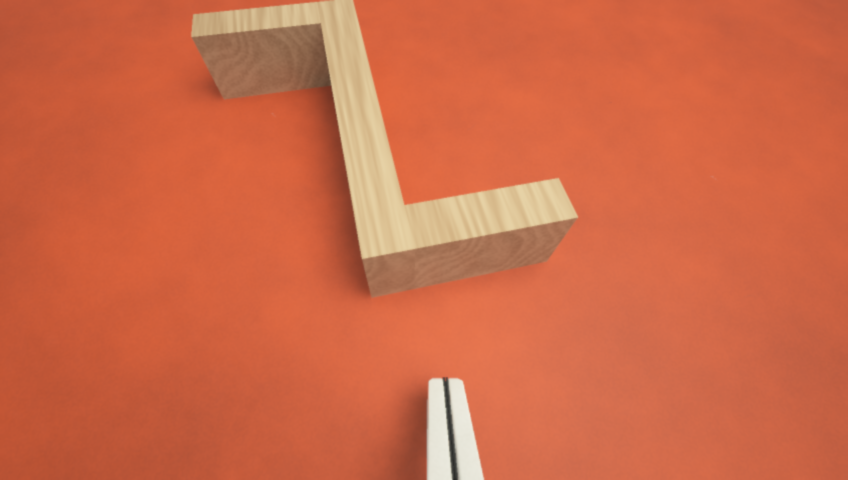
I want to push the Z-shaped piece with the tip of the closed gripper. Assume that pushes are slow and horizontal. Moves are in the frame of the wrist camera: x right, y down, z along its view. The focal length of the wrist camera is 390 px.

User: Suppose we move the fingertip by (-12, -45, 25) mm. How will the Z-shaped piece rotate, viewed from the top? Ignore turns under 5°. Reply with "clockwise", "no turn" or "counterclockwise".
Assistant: no turn

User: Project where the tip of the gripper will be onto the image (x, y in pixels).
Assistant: (406, 234)

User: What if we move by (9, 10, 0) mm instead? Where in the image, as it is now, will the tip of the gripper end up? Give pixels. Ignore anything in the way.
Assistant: (475, 419)

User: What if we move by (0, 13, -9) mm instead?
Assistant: (446, 445)

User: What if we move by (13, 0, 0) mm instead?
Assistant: (490, 386)
